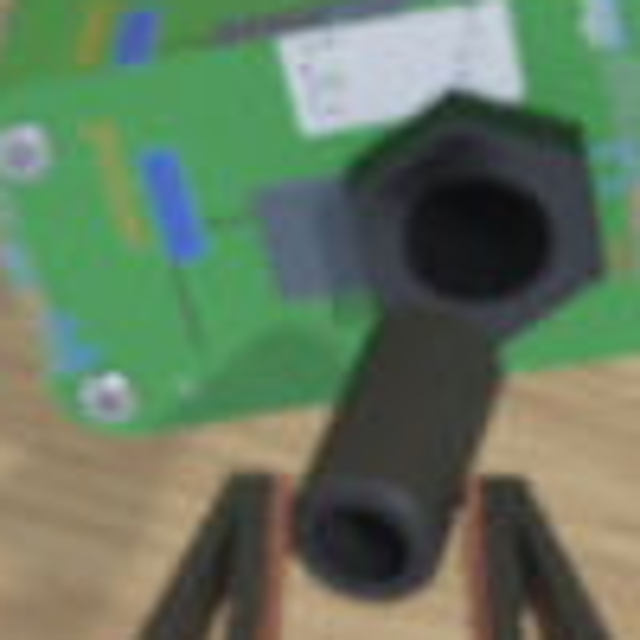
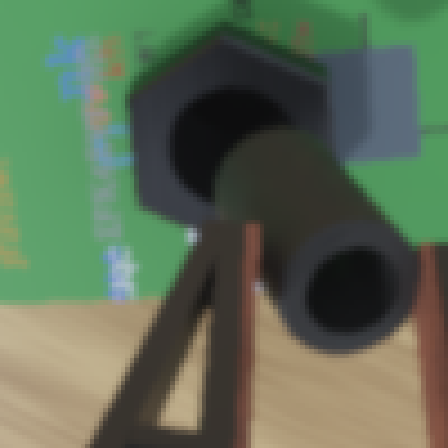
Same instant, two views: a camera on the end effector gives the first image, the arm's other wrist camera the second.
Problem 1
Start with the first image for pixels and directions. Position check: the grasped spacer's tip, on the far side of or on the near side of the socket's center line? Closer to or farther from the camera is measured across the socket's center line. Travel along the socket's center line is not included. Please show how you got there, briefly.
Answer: The first image: tip at x=432, y=365, socket at x=478, y=241
The second image: tip at x=277, y=188, socket at x=232, y=147
Let g be the gap along the axis, d the offset away from the first image's camera, and s the offset to the right in the first image
s ≈ -4.0 mm
In the first image it looks 9.3 mm out along the axis: 0.55 g + 0.83 d + 0.02 s = 9.3
In the second image it looks 3.5 mm out along the axis: 0.32 g - 0.95 d - 0.03 s = 3.5
Solving: g = 14.9 mm, d = 1.4 mm
=> far side
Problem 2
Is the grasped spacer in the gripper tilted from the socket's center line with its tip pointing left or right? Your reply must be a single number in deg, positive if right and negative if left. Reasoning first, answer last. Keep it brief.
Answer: Tip at x=432, y=365
20 mm back along its center line: x=366, y=530
If it were straight, that would be at x=436, y=536
The difference has a component of 69.5 px left
At about 14.33 px/mm, that's 69.5 / 14.33 = 4.8 mm
Its rear end leans asin(4.8 / 20) = 14° that way, so its tip points right
=> +14
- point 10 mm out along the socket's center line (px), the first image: x=482, y=311
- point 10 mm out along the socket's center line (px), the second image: x=231, y=182
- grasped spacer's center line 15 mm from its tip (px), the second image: x=326, y=256
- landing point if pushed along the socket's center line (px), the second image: x=275, y=136
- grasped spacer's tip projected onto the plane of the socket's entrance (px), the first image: x=430, y=257
